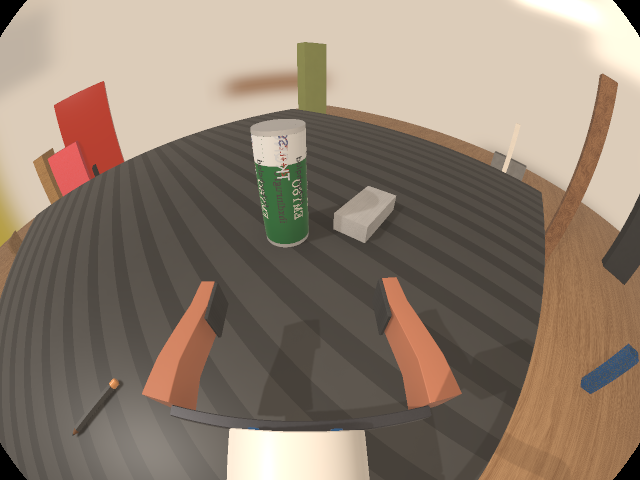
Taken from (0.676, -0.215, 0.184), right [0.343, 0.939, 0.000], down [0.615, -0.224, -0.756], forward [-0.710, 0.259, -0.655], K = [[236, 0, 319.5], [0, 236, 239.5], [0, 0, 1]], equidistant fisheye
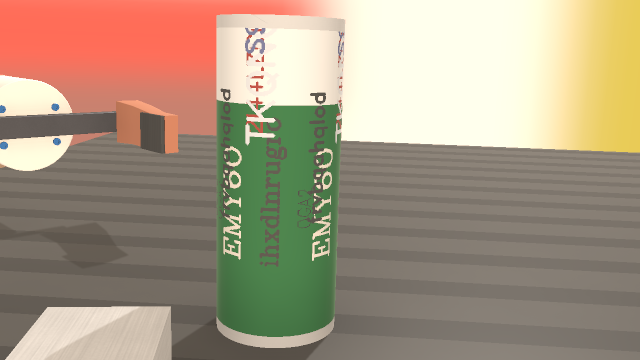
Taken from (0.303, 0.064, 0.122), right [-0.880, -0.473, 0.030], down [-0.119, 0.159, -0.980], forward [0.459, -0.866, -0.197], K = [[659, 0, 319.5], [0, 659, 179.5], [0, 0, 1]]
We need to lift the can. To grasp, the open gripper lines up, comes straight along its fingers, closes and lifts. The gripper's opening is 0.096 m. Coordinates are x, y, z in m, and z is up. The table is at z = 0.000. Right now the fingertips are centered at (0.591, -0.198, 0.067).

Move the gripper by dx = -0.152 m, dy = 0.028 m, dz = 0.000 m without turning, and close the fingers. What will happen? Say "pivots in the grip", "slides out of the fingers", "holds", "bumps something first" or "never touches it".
holds

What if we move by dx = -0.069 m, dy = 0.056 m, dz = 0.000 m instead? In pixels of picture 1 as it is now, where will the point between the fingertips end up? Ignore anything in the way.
(337, 214)

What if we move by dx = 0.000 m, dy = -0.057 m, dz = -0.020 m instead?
(219, 330)

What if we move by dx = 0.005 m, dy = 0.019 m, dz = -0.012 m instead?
(329, 302)

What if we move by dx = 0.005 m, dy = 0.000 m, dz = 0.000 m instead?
(300, 299)

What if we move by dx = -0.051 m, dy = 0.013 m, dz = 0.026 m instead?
(293, 209)

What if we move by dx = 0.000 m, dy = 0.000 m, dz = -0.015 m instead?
(299, 306)

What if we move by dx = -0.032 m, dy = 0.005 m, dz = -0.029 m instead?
(294, 282)
